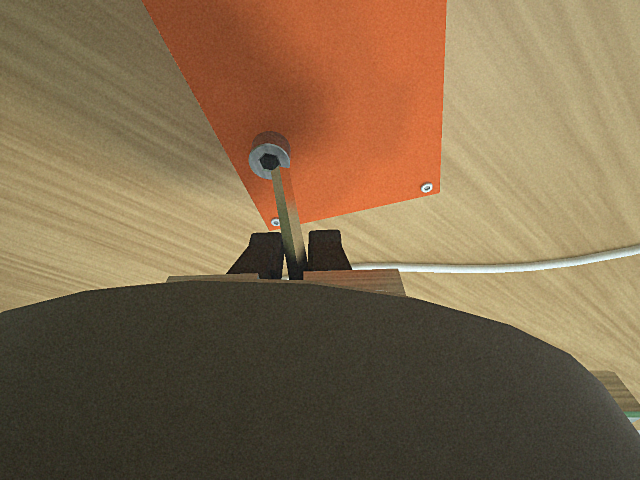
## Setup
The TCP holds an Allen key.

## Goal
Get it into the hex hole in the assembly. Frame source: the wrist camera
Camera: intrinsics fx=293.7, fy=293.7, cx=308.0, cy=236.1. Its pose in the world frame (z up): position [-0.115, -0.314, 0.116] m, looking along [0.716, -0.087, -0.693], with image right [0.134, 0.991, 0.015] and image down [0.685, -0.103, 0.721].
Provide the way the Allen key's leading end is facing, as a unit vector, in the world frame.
[-0.33, -0.13, -0.93]

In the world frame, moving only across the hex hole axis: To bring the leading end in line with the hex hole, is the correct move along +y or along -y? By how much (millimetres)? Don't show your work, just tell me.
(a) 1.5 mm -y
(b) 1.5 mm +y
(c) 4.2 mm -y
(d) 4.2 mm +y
c

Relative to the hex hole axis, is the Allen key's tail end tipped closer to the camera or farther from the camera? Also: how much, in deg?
17° farther

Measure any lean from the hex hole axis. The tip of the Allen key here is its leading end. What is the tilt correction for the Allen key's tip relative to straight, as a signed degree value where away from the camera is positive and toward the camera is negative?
+17°

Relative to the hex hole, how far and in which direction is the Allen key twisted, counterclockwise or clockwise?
It's twisted 13° clockwise.

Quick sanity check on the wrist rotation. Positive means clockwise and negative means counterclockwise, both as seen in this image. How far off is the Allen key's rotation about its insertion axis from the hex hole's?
13°

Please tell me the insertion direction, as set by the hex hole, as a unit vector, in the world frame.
[0.00, 0.00, -1.00]

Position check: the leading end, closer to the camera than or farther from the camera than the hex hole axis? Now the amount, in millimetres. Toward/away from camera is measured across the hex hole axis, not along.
1.6 mm closer

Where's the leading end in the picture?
(280, 172)

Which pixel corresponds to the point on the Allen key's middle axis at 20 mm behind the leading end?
(290, 226)

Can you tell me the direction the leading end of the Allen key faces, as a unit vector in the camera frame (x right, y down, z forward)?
[-0.19, -0.89, 0.42]

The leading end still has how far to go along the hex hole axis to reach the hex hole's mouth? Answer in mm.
6.7 mm

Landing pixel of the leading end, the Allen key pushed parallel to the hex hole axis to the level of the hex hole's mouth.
(281, 160)
